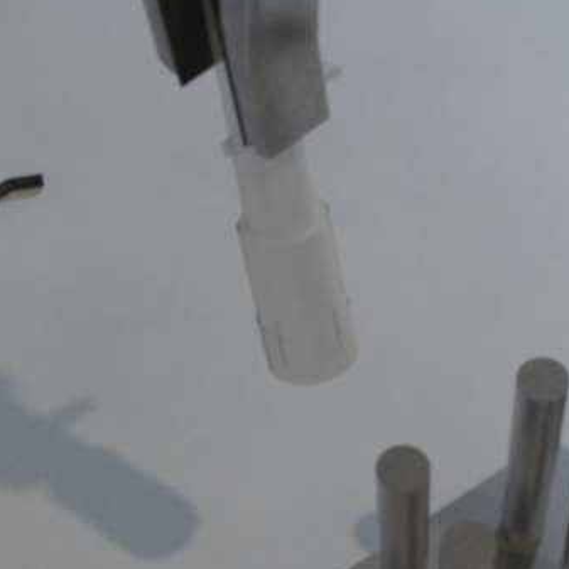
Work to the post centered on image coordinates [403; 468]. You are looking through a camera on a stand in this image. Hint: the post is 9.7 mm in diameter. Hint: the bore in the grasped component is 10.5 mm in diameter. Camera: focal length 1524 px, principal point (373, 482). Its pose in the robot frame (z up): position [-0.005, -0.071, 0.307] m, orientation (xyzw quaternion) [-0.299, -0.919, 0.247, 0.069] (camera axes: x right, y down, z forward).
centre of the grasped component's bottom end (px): (313, 356)
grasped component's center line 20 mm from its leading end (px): (292, 263)
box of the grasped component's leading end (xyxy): [268, 328, 358, 386]
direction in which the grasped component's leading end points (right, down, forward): [0.14, 0.72, 0.67]
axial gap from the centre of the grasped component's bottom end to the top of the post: 8 mm
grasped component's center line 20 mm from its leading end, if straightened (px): (306, 287)
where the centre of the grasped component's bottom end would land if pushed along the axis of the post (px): (315, 380)
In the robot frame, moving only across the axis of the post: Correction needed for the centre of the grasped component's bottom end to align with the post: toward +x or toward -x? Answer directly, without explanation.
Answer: -x
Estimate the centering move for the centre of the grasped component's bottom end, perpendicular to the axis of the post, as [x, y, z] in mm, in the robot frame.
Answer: [-1.8, 24.3, 0.0]
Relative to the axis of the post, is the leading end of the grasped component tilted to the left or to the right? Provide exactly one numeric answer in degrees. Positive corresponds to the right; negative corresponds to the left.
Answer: 6
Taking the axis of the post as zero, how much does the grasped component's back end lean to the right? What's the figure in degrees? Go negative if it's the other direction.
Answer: -6
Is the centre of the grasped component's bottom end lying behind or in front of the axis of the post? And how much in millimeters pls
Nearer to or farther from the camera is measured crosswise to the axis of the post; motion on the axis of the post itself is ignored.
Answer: behind, 19 mm
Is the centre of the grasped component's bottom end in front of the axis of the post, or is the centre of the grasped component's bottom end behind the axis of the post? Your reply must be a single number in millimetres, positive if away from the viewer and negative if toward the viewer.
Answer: 19
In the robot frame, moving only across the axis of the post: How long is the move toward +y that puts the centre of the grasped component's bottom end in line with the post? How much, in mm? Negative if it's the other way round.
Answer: 24
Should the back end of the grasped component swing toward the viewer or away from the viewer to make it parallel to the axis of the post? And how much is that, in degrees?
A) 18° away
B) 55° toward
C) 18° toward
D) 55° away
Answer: C
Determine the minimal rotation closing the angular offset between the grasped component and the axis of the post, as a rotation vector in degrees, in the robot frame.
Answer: [-18, 4, 0]
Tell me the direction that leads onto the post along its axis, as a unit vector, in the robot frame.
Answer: [0.00, 0.00, -1.00]
